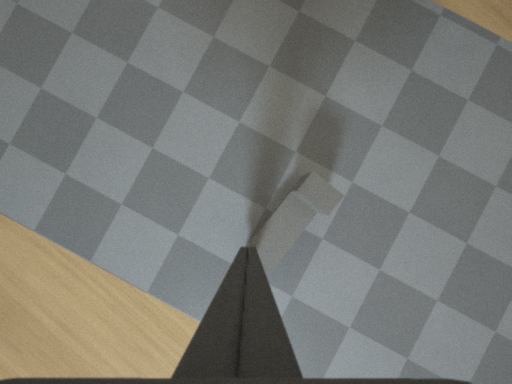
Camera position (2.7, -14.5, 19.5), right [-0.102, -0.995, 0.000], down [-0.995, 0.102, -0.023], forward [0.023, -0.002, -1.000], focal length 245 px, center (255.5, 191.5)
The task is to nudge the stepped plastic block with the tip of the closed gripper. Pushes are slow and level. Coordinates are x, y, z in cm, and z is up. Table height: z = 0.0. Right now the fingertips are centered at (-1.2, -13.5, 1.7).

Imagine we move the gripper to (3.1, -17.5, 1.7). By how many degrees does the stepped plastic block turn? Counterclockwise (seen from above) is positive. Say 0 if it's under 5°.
-13

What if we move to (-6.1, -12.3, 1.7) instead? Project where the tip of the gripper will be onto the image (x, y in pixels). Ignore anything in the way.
(237, 321)

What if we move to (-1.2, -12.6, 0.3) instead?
(236, 249)
